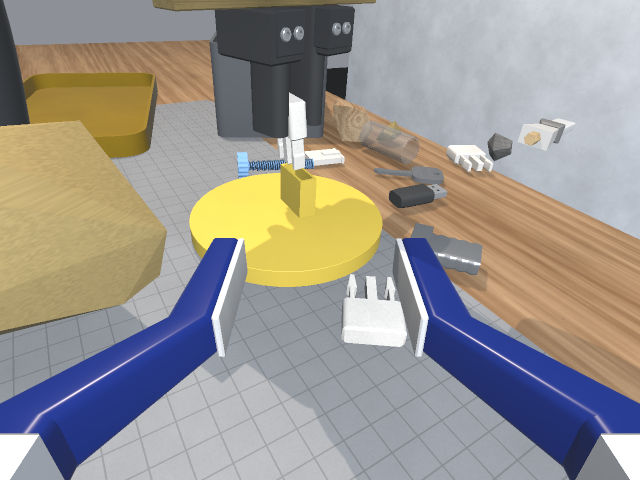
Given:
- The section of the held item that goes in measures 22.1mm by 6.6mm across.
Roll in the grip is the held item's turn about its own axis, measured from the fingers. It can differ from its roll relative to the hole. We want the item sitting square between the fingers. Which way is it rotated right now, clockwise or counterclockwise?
Right now it's rotated clockwise, by 22°.
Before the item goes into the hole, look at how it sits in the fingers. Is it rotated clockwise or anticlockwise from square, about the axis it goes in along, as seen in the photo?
It's rotated clockwise from square.
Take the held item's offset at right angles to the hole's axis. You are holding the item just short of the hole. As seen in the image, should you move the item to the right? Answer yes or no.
Yes
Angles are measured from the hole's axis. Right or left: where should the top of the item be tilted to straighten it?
right
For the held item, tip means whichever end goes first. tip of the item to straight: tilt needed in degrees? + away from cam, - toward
-3°
